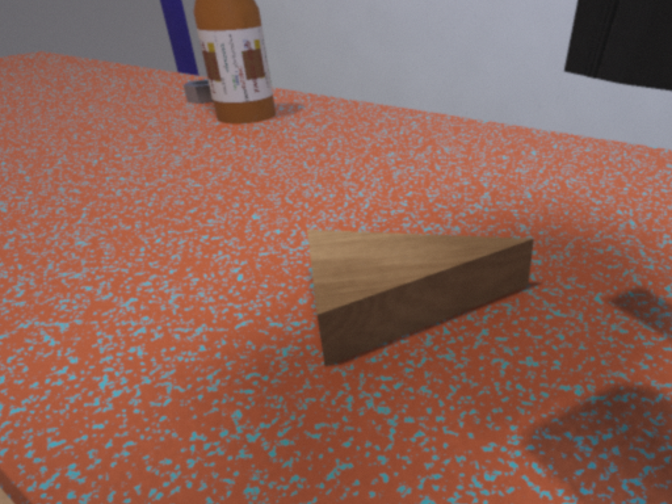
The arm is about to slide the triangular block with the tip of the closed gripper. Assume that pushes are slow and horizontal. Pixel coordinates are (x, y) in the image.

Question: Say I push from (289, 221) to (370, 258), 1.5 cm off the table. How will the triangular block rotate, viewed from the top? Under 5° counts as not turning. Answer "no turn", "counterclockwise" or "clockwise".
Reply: counterclockwise
